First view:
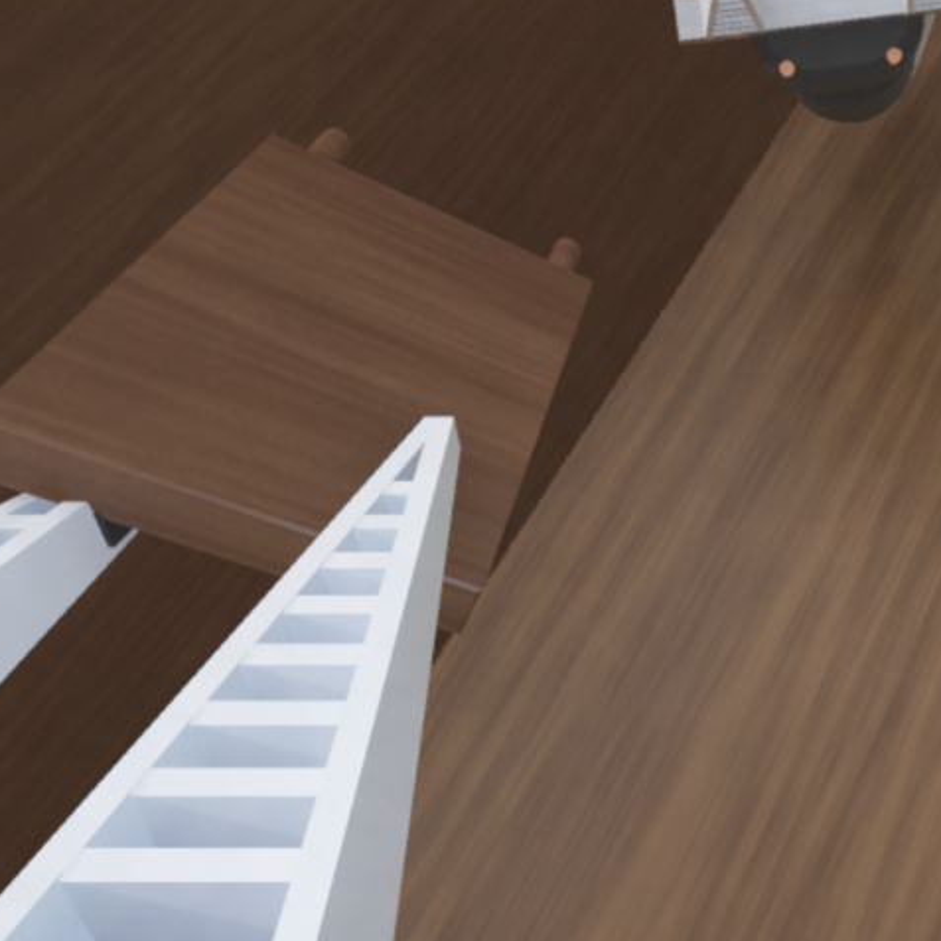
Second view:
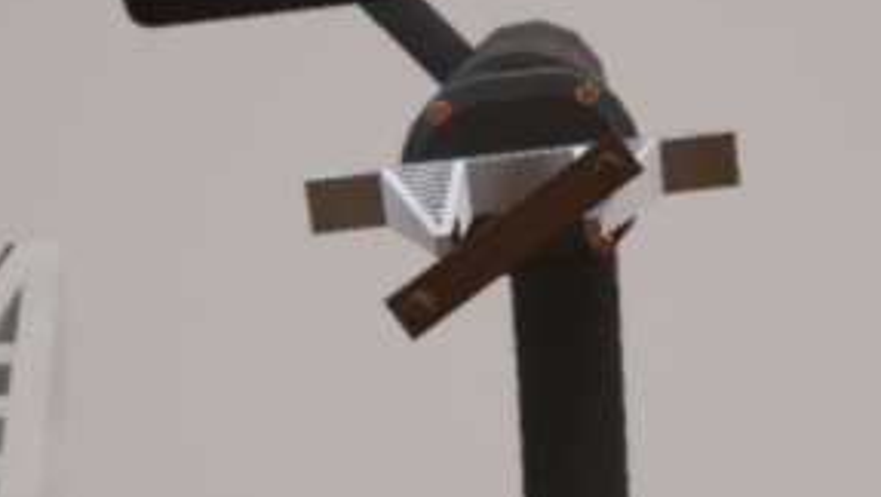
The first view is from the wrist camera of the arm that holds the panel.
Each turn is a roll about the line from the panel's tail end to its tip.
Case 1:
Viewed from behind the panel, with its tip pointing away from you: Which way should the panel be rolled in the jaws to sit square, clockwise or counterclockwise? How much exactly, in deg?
counterclockwise, 30 degrees
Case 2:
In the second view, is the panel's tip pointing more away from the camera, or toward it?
toward
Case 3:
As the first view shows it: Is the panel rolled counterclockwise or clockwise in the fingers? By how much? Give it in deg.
clockwise, 30 degrees
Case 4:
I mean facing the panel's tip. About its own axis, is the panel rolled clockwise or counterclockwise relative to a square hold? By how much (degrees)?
counterclockwise, 30 degrees
